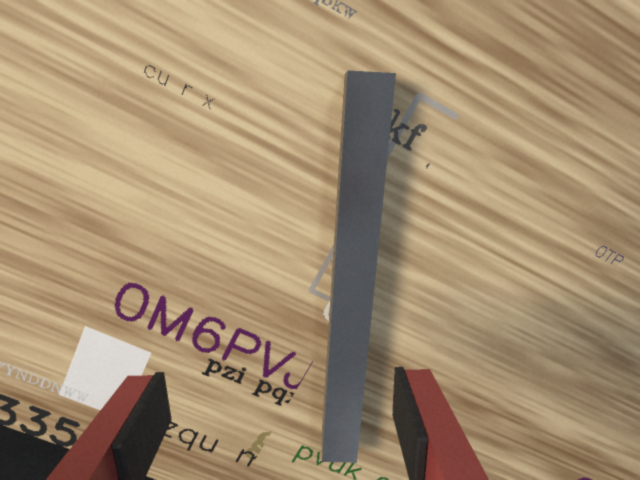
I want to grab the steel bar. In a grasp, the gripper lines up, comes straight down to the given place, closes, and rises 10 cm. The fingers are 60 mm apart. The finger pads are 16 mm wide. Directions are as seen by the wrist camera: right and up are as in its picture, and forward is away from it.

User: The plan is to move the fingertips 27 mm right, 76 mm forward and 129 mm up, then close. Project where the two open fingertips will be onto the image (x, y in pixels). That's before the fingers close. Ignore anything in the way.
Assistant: (290, 49) and (421, 47)

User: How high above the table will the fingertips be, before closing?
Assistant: 9 mm

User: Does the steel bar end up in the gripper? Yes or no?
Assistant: No

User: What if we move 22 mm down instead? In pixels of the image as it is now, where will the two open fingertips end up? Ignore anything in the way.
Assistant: (168, 479) and (393, 474)
